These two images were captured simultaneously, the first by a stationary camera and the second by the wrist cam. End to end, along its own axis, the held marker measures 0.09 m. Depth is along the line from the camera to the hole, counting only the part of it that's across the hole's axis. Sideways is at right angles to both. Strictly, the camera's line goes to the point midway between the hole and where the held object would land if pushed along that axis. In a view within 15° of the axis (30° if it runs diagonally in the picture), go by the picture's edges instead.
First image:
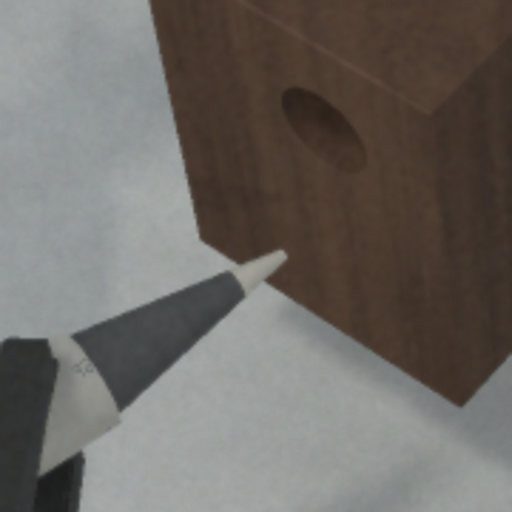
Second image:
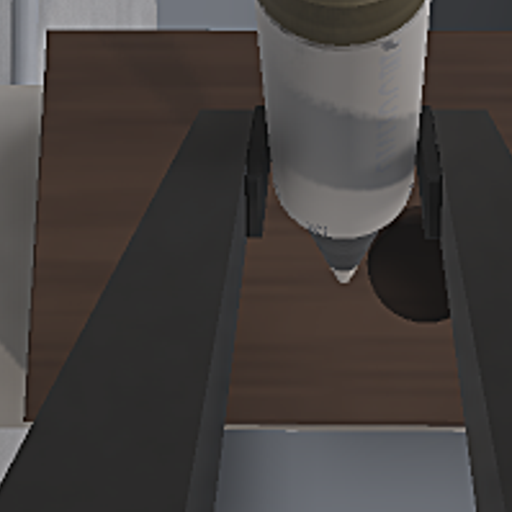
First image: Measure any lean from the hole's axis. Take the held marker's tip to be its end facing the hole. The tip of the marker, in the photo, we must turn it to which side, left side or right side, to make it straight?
left
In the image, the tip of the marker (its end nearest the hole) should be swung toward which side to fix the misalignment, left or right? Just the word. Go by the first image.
left
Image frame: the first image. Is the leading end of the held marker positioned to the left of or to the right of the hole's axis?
right
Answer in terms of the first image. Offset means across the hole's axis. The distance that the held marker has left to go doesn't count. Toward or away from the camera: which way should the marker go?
Toward the camera
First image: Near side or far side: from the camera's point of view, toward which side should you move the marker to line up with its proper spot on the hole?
Near side
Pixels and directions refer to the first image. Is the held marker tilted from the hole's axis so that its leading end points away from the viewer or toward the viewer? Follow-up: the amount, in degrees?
toward, 8°
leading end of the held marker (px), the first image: [284, 253]
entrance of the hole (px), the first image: [324, 130]
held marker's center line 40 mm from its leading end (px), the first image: [66, 392]
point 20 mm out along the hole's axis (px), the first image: [239, 214]
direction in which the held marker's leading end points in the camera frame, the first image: [0.79, -0.51, 0.32]
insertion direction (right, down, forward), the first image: [0.62, -0.65, 0.44]
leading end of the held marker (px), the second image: [343, 277]
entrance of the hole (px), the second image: [424, 263]
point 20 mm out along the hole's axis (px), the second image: [433, 247]
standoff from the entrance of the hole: 15.6 mm
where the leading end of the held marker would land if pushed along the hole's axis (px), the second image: [342, 287]
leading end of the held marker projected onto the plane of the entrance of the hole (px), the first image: [348, 188]
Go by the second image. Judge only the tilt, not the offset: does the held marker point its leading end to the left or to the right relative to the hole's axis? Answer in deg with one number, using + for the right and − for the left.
0
